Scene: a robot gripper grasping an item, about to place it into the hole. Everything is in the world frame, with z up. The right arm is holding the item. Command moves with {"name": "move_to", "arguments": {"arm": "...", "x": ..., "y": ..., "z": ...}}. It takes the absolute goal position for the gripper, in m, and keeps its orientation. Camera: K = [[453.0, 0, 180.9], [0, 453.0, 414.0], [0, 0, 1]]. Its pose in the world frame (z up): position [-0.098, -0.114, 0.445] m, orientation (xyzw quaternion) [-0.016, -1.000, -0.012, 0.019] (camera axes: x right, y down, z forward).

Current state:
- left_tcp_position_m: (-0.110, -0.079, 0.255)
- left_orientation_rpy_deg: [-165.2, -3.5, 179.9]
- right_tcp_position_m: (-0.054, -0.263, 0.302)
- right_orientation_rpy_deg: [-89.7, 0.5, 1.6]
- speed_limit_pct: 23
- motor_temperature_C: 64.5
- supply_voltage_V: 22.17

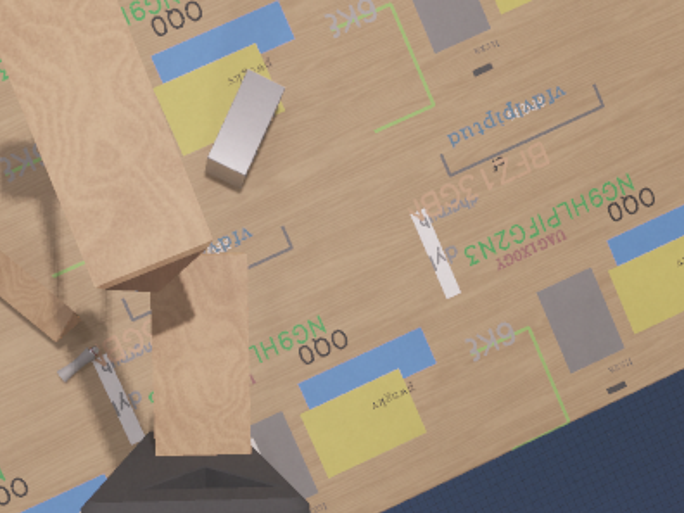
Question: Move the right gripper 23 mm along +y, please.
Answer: {"name": "move_to", "arguments": {"arm": "right", "x": -0.054, "y": -0.240, "z": 0.302}}
